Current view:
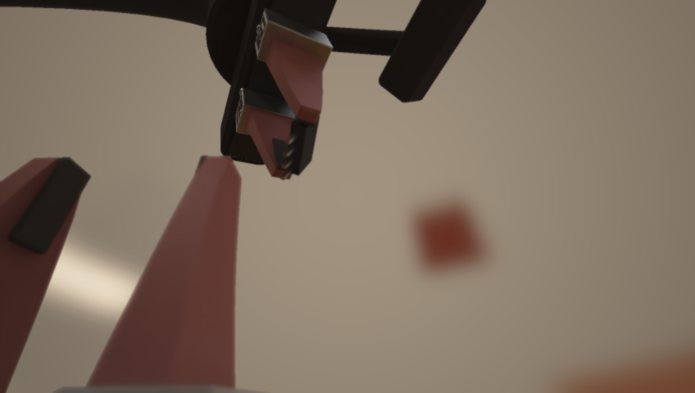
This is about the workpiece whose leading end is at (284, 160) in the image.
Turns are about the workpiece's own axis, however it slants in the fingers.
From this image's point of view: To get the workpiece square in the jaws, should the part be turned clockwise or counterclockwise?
clockwise

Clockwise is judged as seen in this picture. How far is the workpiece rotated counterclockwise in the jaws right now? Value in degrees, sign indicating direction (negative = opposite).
14

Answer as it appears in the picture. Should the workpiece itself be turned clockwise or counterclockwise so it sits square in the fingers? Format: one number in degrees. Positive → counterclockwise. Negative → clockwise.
-14

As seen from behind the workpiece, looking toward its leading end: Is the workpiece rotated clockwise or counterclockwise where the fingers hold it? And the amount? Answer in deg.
14° clockwise
